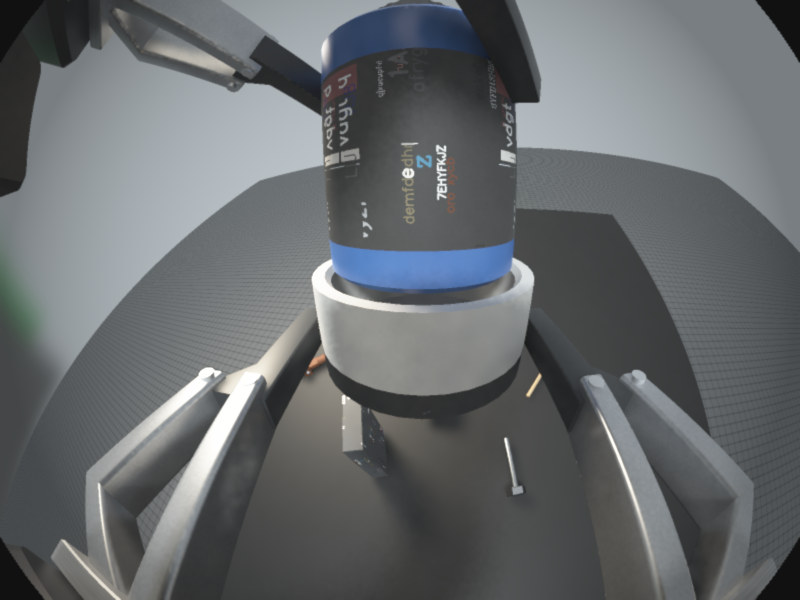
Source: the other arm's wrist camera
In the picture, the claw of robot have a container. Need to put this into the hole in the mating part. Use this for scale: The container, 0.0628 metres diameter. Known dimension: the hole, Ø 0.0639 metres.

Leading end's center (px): (422, 262)
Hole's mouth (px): (422, 265)
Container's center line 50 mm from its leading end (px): (419, 120)
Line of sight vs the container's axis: 74.3 degrees
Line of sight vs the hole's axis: 73.8 degrees
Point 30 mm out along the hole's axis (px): (421, 177)
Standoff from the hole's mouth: 0.2 mm
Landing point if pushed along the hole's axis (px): (422, 263)
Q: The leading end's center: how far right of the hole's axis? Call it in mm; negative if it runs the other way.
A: -0.3
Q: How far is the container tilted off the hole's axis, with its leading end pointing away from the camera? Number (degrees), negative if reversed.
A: 0.0
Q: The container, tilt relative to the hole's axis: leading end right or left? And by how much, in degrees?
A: 0.0 degrees
